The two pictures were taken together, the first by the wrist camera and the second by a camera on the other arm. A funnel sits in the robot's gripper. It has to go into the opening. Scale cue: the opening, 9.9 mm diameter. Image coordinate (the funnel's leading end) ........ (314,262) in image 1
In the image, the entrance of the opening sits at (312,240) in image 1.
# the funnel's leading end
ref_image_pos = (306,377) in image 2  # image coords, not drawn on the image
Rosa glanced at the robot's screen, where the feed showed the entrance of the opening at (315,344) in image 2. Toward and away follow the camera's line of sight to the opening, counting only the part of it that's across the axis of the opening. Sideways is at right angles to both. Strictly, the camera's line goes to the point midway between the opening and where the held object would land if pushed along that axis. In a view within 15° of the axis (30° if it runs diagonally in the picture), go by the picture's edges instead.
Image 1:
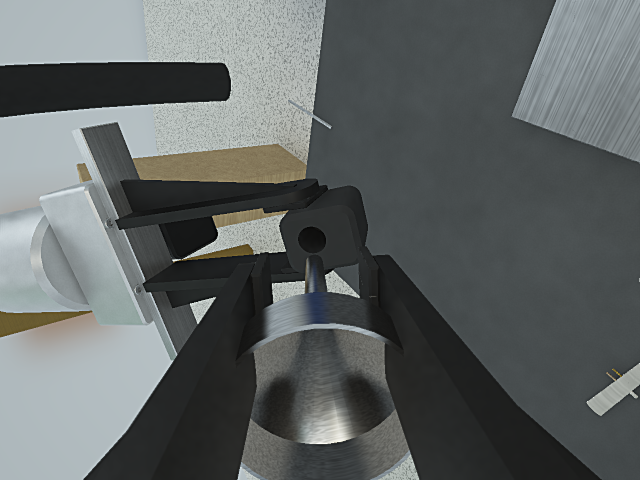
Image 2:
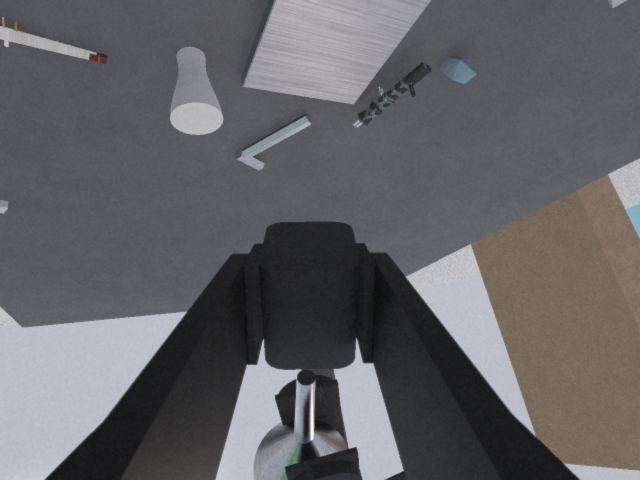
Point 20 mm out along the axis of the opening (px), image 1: (299,264)
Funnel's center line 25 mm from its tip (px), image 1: (316,302)
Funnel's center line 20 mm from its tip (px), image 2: (304,415)
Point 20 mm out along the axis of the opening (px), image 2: (315,400)
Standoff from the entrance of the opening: 14.1 mm
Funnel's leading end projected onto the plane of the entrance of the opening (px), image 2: (305,337)
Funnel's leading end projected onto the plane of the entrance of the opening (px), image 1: (321,245)

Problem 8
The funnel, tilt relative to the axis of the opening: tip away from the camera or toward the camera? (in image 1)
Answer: Away

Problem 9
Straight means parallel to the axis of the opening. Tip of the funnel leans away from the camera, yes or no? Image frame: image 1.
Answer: Yes

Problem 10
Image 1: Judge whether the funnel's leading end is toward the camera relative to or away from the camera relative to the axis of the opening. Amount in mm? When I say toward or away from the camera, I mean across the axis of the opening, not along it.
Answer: 0.2 mm away

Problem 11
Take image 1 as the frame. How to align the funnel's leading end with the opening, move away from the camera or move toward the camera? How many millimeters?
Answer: 0.2 mm toward

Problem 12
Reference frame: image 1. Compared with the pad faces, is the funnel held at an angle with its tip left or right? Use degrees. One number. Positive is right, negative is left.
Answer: 0

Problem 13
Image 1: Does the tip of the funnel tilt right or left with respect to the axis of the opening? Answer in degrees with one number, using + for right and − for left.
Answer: -11

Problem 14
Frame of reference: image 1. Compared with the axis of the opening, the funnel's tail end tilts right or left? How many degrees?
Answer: 11° right
